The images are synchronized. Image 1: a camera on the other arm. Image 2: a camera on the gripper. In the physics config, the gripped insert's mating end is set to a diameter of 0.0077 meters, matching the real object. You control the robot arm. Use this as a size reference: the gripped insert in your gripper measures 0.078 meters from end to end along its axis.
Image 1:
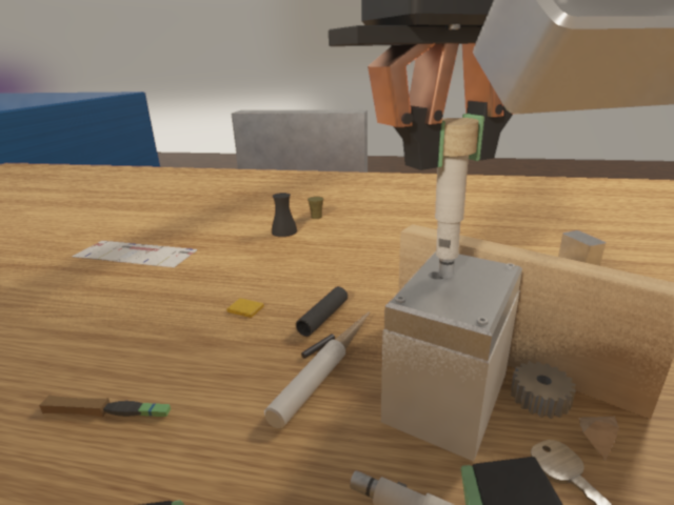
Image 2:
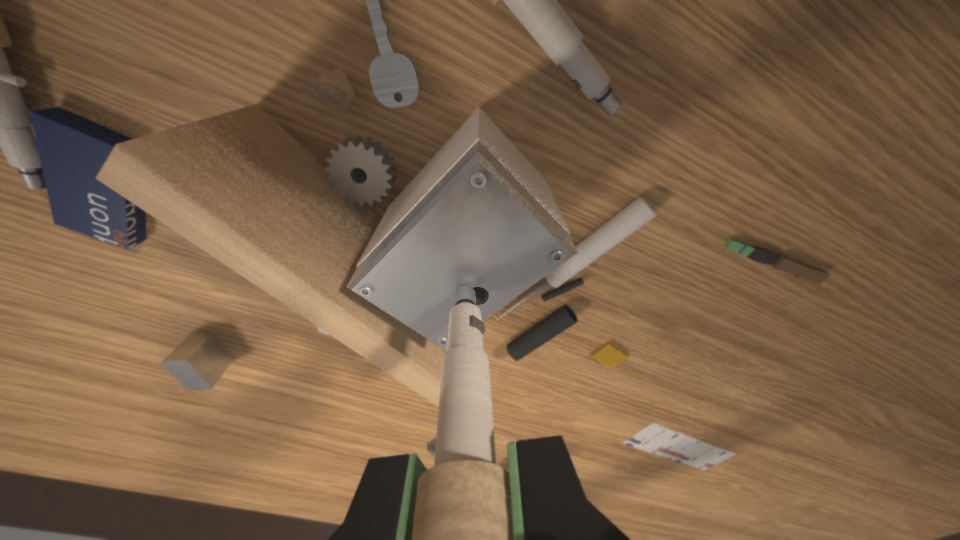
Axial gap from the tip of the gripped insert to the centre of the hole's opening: 0 mm
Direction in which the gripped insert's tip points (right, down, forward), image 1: [0.06, 0.90, 0.43]
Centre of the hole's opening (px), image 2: [477, 296]

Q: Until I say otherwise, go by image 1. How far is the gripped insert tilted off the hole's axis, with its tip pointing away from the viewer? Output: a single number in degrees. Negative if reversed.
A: 1.4
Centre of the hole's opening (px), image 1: [436, 275]
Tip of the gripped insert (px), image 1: [445, 275]
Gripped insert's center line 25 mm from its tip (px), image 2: [465, 343]
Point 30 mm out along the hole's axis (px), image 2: [476, 359]
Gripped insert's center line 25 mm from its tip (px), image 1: [448, 230]
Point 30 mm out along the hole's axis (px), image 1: [440, 221]
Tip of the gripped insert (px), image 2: [465, 293]
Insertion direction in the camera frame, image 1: [0.03, 0.91, 0.42]
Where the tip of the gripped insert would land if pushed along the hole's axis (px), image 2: [465, 293]
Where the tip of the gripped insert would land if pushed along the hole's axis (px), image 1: [445, 275]
